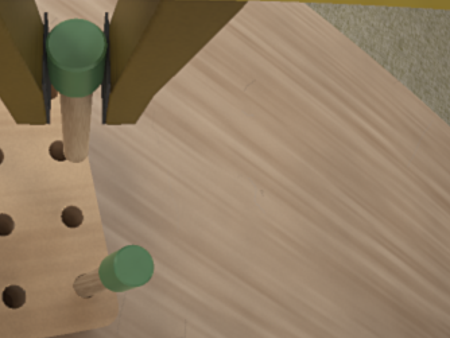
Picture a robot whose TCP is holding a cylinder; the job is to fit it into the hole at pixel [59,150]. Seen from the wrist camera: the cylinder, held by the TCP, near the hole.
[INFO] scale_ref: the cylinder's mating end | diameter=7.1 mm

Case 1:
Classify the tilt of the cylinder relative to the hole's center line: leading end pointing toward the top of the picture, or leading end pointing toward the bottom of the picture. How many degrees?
4 degrees up
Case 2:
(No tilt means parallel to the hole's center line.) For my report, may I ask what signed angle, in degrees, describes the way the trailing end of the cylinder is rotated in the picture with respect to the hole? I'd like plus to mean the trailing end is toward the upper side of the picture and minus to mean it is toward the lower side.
-4°
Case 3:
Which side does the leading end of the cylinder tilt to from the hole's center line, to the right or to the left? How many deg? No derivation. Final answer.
16 degrees right
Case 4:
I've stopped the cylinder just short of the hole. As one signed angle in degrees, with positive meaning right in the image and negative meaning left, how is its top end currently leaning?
-16°
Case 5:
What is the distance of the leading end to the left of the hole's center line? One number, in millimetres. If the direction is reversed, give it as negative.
+2
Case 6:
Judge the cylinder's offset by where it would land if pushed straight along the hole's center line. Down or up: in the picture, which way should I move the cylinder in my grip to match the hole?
up
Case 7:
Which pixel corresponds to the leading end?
(76, 151)
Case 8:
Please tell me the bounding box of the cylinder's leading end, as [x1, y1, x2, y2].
[63, 139, 88, 163]
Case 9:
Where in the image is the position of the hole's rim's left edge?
(49, 149)
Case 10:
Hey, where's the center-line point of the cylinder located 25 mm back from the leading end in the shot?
(76, 121)
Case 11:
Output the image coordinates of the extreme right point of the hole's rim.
(70, 152)
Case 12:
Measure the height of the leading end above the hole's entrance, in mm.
27
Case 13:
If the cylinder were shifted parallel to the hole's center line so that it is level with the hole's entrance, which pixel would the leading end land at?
(53, 179)
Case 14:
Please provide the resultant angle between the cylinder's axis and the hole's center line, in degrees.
17
